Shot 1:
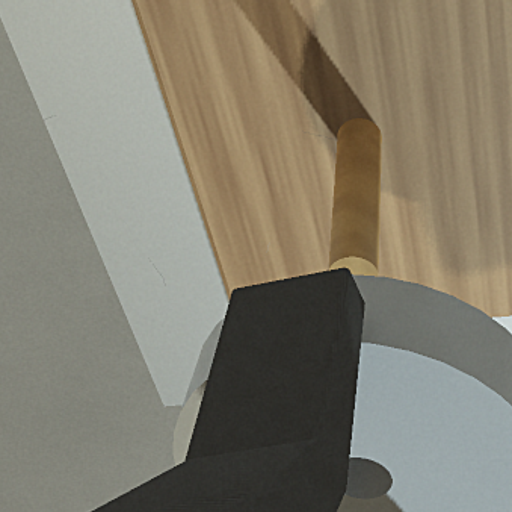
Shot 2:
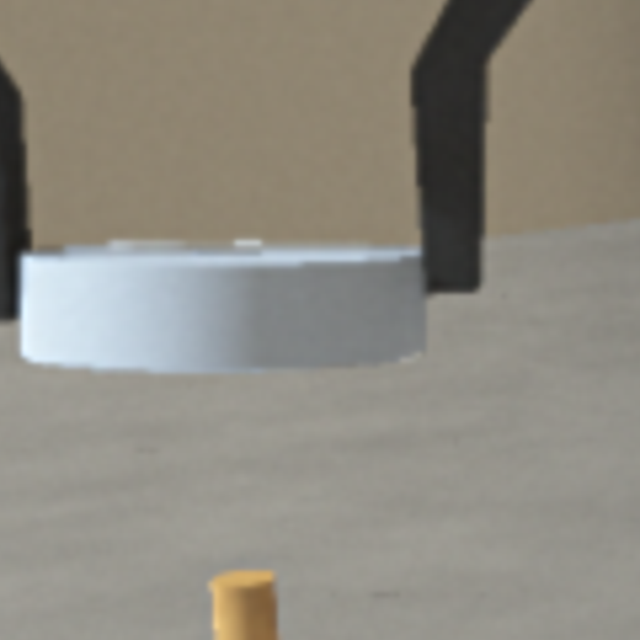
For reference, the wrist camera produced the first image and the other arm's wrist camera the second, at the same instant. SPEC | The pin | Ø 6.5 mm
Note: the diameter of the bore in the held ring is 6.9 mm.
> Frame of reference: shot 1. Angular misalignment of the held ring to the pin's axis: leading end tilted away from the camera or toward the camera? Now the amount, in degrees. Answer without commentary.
Away, 2°
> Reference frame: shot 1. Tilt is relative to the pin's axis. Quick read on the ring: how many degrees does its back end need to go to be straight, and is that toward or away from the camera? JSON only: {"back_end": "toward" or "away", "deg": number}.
{"back_end": "away", "deg": 2}
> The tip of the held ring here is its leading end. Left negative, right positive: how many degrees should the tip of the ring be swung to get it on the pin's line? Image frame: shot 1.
-6°
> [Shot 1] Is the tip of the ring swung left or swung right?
It's swung right.
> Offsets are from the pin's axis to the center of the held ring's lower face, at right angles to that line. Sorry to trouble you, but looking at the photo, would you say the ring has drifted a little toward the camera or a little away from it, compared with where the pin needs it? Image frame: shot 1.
toward
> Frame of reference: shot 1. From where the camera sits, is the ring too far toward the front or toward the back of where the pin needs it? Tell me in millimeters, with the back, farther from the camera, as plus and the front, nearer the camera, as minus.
-1.3 mm
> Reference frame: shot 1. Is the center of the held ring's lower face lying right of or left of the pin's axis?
Right
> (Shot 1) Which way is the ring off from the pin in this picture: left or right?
right
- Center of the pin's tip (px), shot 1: (353, 275)
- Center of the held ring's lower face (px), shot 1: (372, 410)
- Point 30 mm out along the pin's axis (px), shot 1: (344, 459)
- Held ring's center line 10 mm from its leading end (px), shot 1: (360, 477)
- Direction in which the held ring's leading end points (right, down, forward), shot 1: [0.09, -0.70, 0.71]
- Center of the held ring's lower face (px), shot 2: (225, 352)
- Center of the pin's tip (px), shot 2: (243, 578)
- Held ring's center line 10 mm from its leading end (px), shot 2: (226, 252)
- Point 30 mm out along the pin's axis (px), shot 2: (223, 285)
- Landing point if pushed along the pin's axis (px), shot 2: (241, 587)
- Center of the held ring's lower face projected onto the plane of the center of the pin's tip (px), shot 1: (376, 269)
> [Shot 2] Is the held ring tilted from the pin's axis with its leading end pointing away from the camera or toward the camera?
Toward
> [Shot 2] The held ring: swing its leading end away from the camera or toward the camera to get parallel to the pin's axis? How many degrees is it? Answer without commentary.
Away, 5°
